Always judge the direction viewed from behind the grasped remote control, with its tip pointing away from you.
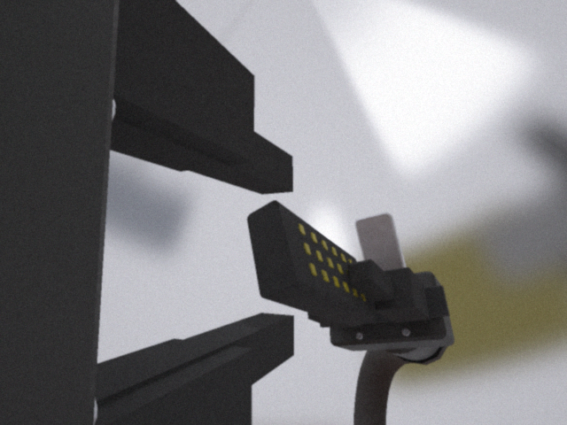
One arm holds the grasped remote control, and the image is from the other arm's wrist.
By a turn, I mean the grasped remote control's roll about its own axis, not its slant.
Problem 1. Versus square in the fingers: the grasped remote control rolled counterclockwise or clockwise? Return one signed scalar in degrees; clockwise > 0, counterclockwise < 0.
13
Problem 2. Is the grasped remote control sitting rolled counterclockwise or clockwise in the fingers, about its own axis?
Clockwise
